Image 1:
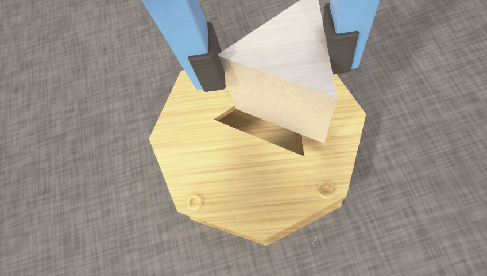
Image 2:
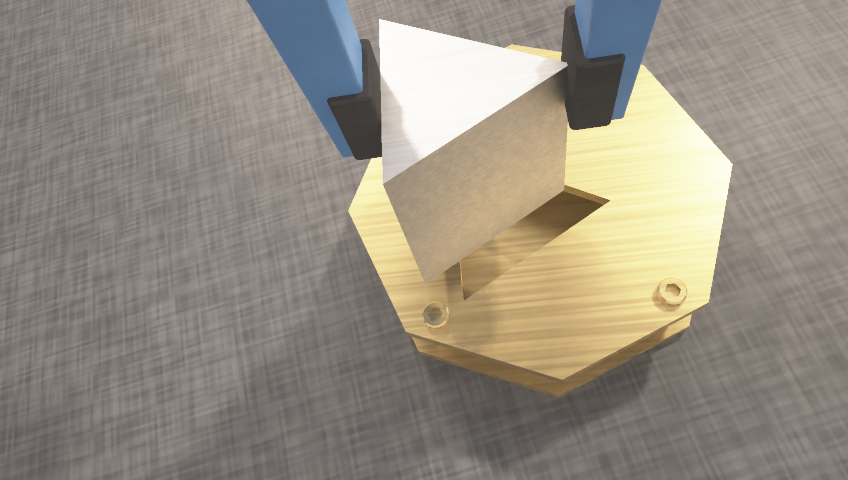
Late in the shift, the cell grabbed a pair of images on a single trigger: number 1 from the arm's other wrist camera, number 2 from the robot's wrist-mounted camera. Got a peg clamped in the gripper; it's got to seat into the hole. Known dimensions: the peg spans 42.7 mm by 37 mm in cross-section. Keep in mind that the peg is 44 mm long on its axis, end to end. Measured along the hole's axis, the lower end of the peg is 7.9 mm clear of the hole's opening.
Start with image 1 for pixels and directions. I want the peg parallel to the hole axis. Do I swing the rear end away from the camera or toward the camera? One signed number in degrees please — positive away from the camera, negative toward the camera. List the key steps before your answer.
If it were straight, the peg would be seen about 28° from end-on
It's seen about 25° from end-on
Its rear end leans 28 - 25 = 3° toward the camera, so its lower end points away from the camera
Answer: 3
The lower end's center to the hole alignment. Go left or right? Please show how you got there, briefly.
Lower end at (289, 102), hole at (269, 112)
Gap along the axis ≈ 7.9 mm
Pushed straight in, it lands at (289, 110)
Its miss has a component of 20.6 px right
Scale that way ≈ 2.1 px/mm
Offset = 20.6 / 2.1 = 9.8 mm
Answer: left
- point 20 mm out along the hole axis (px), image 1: (265, 91)
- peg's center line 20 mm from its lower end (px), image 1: (289, 80)
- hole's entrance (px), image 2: (506, 212)
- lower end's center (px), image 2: (467, 203)
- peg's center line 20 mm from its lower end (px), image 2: (458, 158)
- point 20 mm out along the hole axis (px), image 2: (503, 173)
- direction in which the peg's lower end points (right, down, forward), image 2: [0.16, 0.48, 0.86]
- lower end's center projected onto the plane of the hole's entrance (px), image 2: (470, 217)
